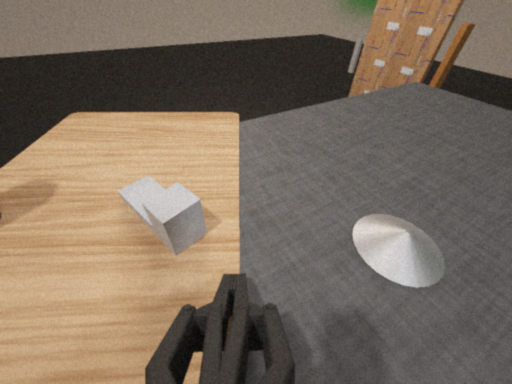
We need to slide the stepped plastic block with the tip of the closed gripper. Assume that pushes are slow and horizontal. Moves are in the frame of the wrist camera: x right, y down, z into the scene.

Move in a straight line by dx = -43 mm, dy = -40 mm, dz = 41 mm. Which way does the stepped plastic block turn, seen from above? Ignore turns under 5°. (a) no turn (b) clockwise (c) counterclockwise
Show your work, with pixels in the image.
The push goes from [234, 285] to [193, 224].
In the image, it goes mostly up.
The center of mass is at [165, 211]. Projected to the push's height, it's at [168, 217].
The push's line passes right of the center of mass.
Pushing up, right of the center of mass, turns it counterclockwise.
Answer: c
